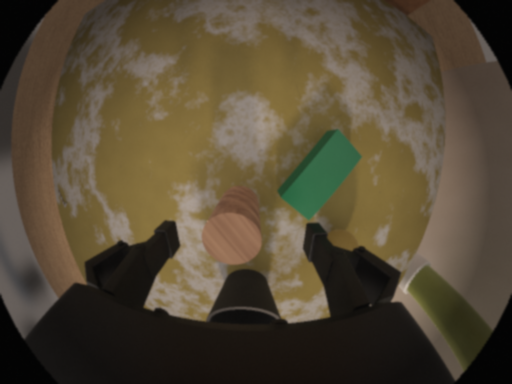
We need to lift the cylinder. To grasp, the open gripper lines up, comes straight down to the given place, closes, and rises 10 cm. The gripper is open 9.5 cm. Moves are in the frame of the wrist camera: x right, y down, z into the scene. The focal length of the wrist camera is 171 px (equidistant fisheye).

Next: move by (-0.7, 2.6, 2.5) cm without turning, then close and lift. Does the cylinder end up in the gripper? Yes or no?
No
